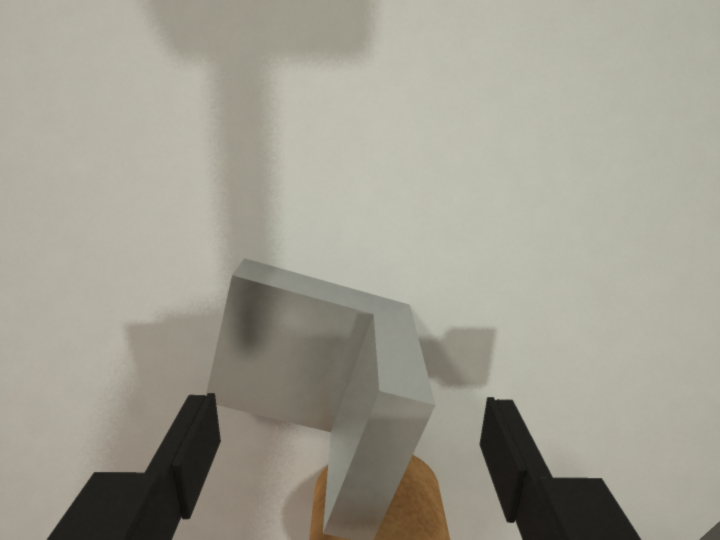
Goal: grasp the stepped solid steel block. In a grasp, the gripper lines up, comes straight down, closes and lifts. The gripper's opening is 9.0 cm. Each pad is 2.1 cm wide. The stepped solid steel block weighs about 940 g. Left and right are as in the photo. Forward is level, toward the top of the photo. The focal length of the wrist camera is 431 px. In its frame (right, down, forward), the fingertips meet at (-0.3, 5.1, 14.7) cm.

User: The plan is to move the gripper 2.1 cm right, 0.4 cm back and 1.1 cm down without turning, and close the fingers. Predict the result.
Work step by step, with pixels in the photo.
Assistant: Open fingertips: (285, 405) and (528, 408)
Their height above the table: 3.3 cm
Way in: clear.
The fingers overlap it by 3.0 cm from their tips.
Width at the pads: 1.9 cm
Once gripped, the pads press on it head-on.
Weight: about 940 g
Center of mass: (330, 376), 1.7 cm horizontally from the middle of where it's gripped
The pads can hold that.
Answer: It's held firmly, and lifts cleanly.
